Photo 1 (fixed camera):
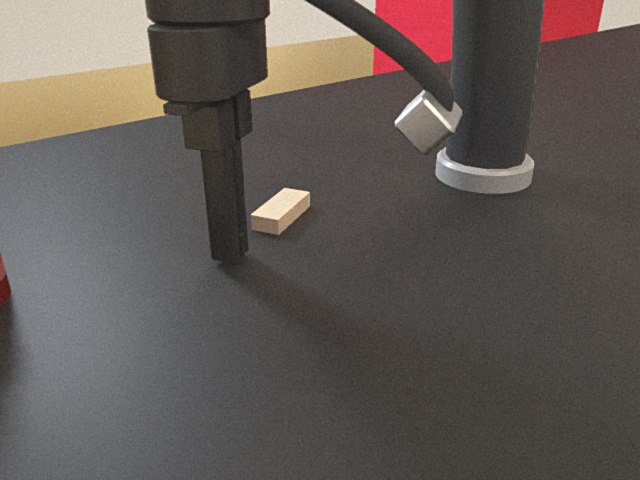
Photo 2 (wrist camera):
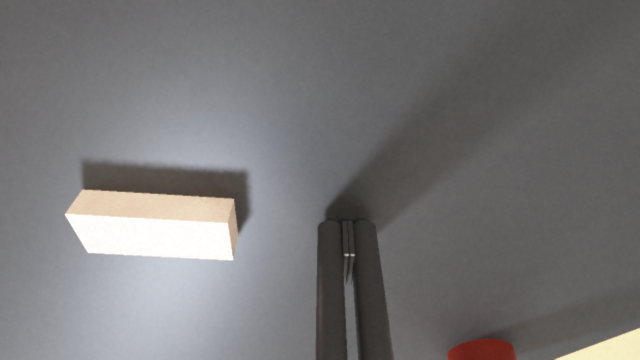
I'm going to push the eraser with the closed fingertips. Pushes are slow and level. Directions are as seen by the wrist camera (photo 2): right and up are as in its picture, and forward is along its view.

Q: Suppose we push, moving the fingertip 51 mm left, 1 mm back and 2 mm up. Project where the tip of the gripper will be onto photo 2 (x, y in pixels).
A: (226, 233)

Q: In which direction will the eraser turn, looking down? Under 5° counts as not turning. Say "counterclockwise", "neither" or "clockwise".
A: neither
